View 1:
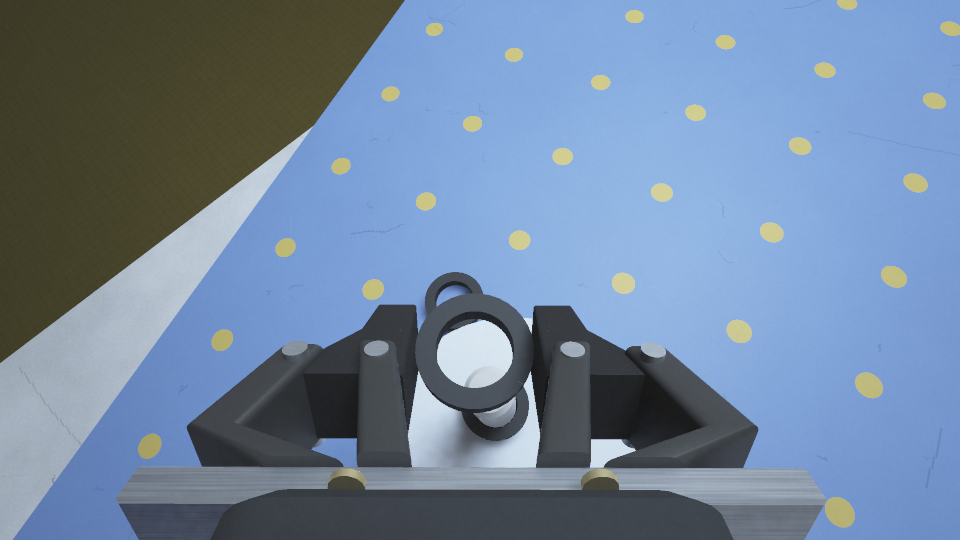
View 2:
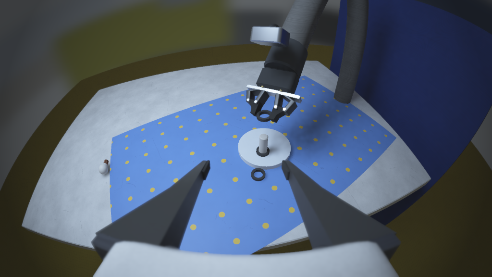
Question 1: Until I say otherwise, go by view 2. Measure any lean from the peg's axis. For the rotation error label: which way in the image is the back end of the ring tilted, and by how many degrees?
Left, 6°

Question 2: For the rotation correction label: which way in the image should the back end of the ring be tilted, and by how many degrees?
Right, 6°

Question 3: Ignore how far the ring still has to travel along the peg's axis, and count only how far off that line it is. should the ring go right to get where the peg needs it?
yes

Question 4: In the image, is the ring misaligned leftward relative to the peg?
Yes

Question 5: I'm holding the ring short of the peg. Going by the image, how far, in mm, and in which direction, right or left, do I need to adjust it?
0.6 mm, right

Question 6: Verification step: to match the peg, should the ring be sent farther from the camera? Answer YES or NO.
YES

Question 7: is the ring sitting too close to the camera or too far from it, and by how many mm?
too close to the camera, 2.3 mm
